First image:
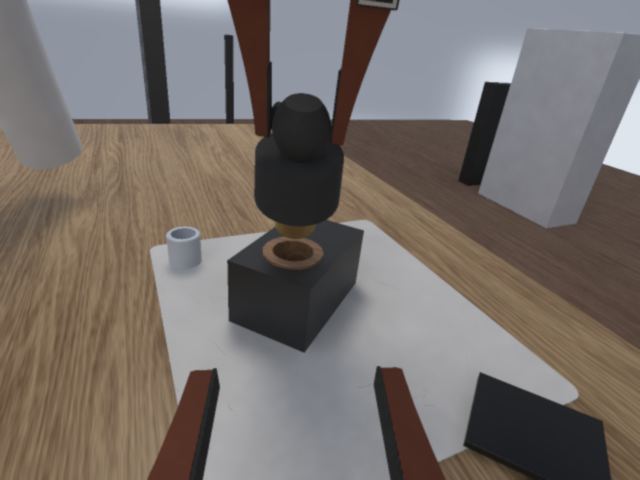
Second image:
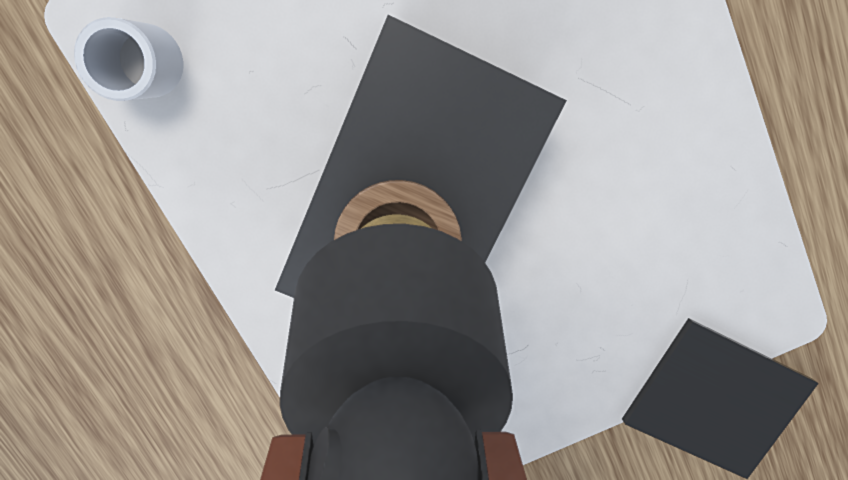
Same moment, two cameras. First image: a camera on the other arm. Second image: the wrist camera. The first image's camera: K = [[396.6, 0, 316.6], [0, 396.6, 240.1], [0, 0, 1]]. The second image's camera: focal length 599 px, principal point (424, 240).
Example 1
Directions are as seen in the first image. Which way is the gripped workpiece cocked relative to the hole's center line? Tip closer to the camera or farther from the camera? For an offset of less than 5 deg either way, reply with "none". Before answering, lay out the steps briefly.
If it were straight, the gripped workpiece would be seen about 64° from end-on
It's seen about 45° from end-on
Its back end leans 64 - 45 = 19° closer to the camera, so its tip points farther from the camera
=> Farther

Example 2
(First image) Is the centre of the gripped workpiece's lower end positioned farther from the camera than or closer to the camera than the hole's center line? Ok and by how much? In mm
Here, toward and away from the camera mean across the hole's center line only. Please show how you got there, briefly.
The first image: tip at (295, 225), hole at (293, 250)
The second image: tip at (396, 251), hole at (397, 244)
Let g be the gap along the axis, d the offset away from the first image's camera, and s the offset to the right in the first image
s ≈ 0.1 mm
In the first image it looks 17.0 mm out along the axis: 0.87 g + 0.5 d = 17.0
In the second image it looks 2.1 mm out along the axis: 0.28 g - 0.95 d - 0.1 s = 2.1
Solving: g = 17.8 mm, d = 3.0 mm
=> Farther, 3.0 mm
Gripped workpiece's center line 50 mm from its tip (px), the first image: (299, 164)
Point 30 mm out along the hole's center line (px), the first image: (296, 210)
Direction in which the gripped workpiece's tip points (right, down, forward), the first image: [-0.09, 0.68, 0.73]
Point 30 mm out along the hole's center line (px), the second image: (396, 274)
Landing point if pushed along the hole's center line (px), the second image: (397, 235)
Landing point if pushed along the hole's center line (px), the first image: (293, 248)
